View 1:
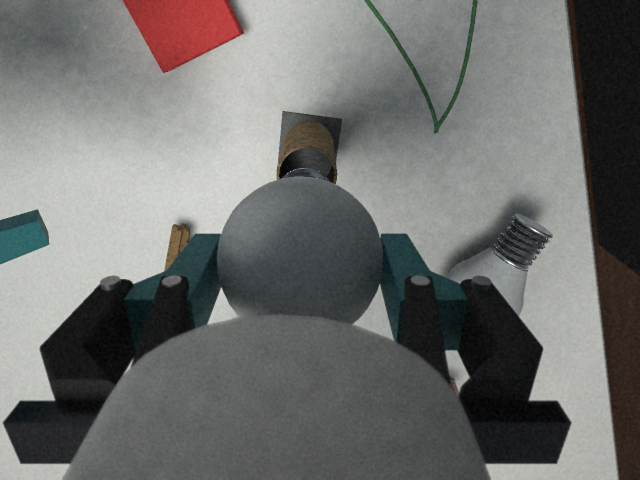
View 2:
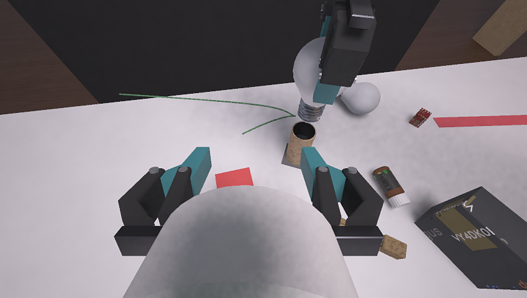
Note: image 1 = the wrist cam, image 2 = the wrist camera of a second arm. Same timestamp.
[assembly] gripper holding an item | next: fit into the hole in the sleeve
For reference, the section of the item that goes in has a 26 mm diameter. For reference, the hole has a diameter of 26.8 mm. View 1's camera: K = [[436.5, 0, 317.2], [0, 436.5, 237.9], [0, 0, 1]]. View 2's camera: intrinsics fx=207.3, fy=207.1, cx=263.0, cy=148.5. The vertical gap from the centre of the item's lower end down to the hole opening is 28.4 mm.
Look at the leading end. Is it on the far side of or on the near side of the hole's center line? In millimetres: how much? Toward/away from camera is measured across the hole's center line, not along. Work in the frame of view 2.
0.1 mm to the near side
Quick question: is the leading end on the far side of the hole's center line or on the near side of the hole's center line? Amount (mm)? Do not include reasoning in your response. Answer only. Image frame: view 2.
0.1 mm to the near side
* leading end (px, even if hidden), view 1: (305, 195)
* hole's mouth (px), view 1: (306, 175)
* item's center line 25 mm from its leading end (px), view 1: (303, 218)
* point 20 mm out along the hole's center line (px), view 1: (305, 189)
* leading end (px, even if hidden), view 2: (309, 114)
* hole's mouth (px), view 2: (304, 130)
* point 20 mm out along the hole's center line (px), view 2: (307, 119)
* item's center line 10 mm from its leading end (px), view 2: (311, 108)
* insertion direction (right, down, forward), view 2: [-0.03, 0.53, 0.85]
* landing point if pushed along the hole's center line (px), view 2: (304, 130)
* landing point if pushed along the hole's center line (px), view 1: (306, 175)
